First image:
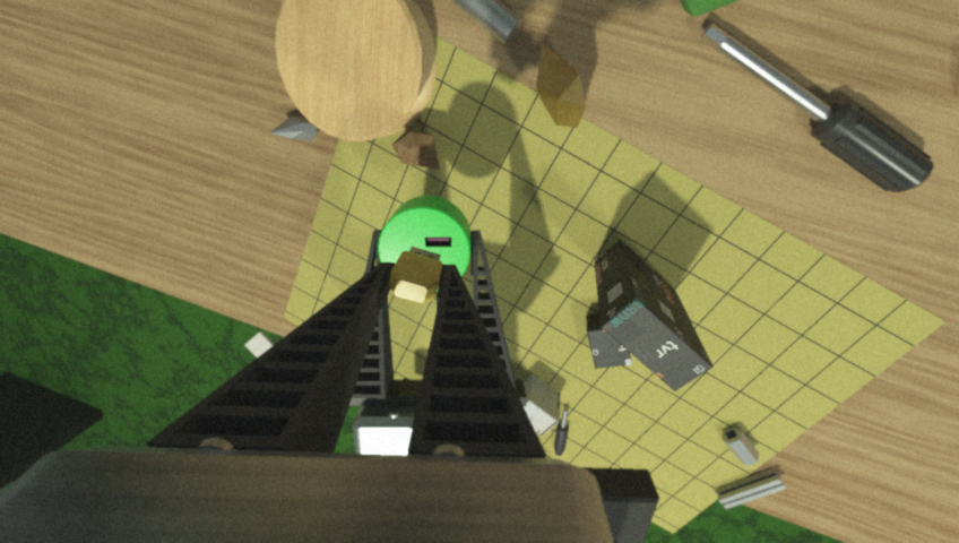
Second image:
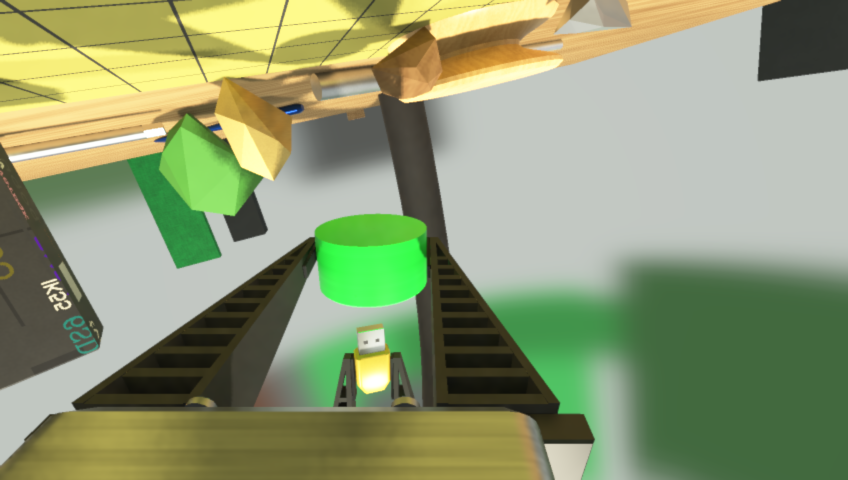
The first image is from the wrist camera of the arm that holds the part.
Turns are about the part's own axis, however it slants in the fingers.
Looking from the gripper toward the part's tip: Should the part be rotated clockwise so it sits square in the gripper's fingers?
no
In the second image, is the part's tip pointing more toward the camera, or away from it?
toward
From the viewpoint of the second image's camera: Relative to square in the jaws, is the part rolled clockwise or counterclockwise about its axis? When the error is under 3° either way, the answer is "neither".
counterclockwise
